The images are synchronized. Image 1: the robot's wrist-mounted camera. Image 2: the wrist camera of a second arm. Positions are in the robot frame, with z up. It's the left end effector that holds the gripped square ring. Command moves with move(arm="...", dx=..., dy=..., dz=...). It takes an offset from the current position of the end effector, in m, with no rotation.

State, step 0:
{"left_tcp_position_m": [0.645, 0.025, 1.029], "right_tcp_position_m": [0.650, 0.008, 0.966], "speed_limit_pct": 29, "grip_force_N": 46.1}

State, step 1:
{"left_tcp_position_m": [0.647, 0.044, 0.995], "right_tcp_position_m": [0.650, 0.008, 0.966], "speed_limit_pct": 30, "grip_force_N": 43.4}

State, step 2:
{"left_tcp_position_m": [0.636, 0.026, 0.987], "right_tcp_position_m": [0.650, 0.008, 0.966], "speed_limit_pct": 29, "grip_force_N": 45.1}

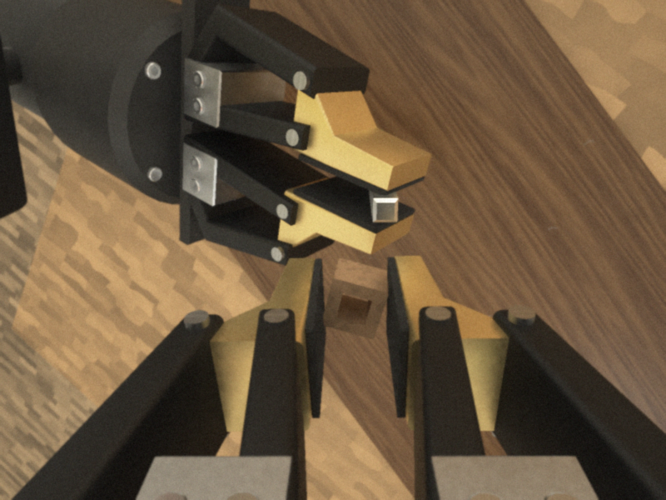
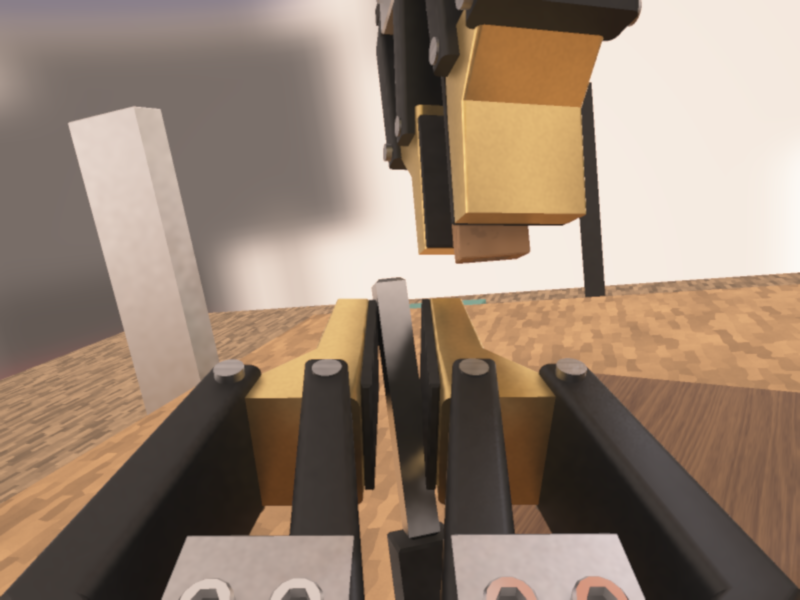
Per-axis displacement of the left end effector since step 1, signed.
[-0.011, -0.018, -0.008]

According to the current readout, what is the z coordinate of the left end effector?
0.987

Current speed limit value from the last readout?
29%
